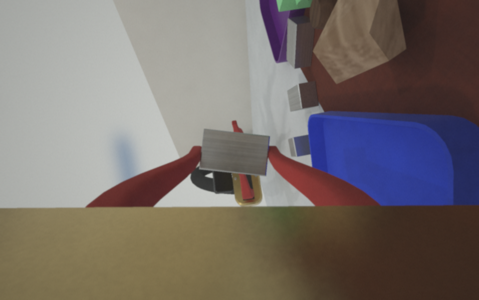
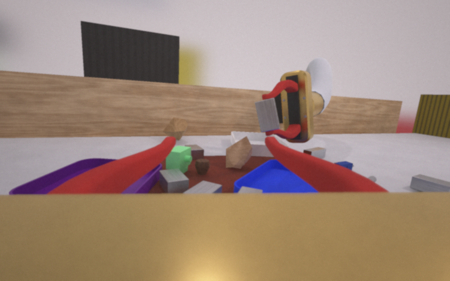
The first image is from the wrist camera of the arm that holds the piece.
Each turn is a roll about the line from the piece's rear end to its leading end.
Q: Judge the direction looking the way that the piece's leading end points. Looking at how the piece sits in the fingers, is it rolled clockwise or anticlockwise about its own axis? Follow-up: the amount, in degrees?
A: clockwise, 6 degrees
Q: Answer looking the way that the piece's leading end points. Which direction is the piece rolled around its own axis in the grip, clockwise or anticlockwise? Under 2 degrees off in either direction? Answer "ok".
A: clockwise
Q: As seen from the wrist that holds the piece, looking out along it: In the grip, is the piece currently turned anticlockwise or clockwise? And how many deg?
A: clockwise, 6 degrees
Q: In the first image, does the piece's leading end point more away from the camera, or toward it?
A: away
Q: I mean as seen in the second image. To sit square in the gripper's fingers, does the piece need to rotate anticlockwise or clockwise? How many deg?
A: clockwise, 6 degrees
